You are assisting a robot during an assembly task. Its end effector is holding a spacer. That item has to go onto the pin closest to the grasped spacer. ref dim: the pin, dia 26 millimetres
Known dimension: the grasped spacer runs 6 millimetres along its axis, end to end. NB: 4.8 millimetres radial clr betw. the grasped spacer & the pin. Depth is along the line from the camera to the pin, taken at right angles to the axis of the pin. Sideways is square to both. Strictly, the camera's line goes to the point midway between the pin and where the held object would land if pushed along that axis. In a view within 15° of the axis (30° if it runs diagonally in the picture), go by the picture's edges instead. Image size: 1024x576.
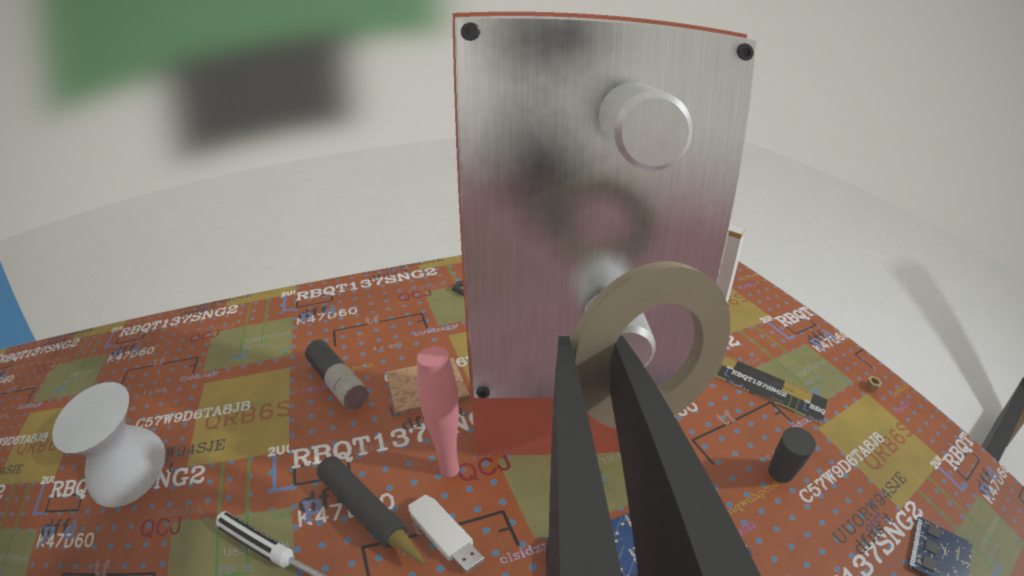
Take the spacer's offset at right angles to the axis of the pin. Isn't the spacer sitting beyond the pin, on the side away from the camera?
No
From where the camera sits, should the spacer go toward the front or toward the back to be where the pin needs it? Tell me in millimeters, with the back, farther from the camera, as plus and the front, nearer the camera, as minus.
+18.2 mm
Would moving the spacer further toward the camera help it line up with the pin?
No
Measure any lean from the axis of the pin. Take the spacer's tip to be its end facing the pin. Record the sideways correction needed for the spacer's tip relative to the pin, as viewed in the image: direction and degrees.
Right, 17°
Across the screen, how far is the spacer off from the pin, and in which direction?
9.6 mm to the right
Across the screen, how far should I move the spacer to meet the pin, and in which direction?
9.6 mm to the left
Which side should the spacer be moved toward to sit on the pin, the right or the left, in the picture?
left
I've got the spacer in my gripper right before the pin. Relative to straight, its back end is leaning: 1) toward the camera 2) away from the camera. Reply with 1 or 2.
1
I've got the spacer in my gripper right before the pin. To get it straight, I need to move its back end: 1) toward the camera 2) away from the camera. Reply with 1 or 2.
2
